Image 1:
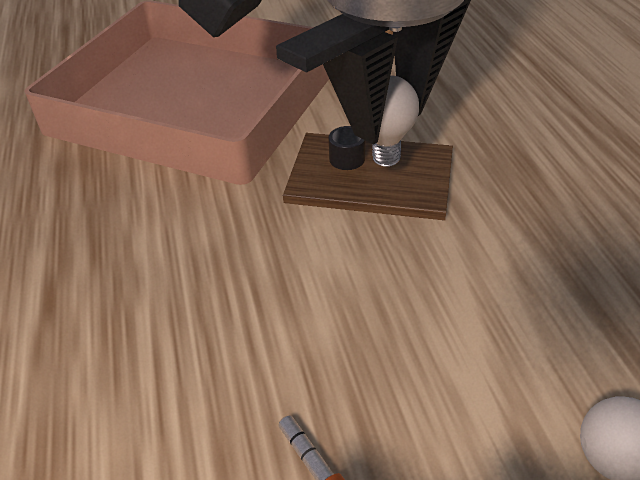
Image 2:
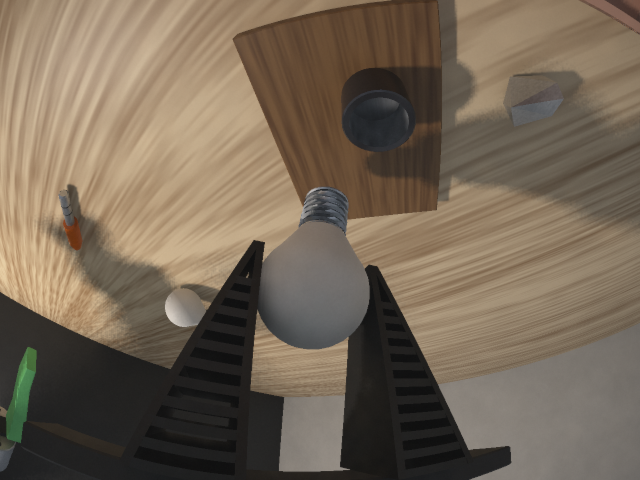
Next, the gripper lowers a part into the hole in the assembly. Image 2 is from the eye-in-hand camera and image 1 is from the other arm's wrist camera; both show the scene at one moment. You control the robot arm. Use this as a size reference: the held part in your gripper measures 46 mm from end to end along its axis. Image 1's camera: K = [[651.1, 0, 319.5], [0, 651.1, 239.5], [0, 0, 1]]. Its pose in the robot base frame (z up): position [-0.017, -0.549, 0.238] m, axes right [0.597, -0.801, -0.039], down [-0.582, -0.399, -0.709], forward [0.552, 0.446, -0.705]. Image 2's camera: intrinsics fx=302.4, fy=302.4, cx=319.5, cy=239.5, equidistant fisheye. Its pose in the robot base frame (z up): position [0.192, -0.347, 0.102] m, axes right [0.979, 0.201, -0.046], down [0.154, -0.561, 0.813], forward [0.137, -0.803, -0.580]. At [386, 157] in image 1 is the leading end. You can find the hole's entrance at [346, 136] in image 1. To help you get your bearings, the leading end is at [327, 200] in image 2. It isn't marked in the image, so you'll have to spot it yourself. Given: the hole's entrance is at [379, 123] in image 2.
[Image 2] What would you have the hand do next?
Tilt the part's tail end 5° to the right, pivoting on its leading end. Move the part 15.6 mm to the right and 25.6 mm toward the viewer. Then push it straight in.
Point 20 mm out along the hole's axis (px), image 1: [346, 103]
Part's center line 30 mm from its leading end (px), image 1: [387, 109]
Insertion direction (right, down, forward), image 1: [0.04, 0.71, 0.70]
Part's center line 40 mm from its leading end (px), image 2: [306, 324]
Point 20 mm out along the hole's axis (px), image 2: [388, 175]
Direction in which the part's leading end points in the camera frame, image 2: [0.13, -0.81, 0.56]
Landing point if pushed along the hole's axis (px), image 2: [327, 193]
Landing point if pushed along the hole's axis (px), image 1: [386, 162]
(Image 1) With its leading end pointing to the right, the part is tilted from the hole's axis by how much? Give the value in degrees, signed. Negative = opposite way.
1
